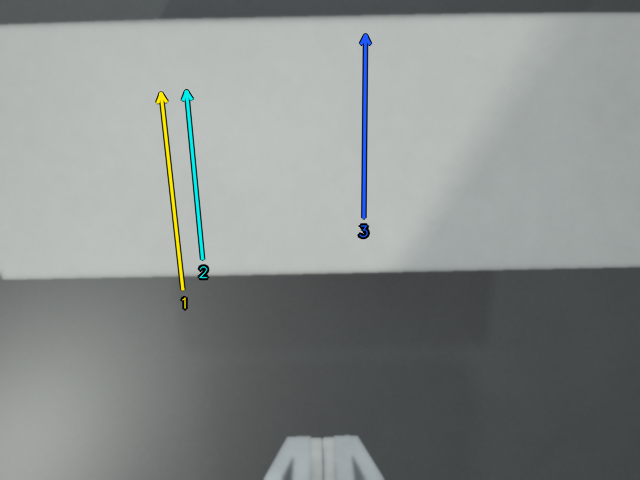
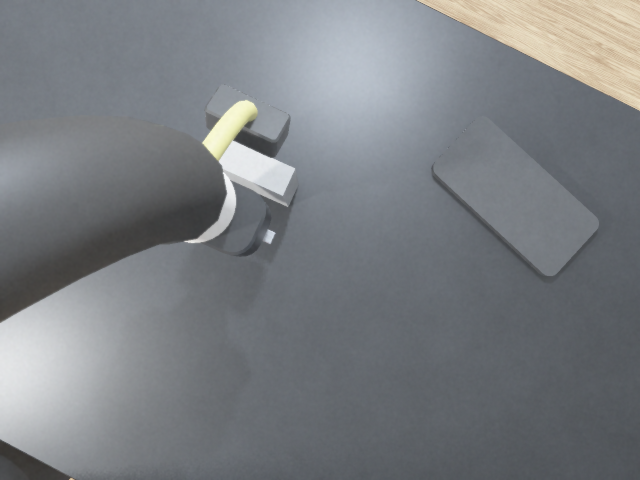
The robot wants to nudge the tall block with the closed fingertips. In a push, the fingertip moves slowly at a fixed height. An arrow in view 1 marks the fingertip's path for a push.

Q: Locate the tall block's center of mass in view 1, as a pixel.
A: [323, 100]
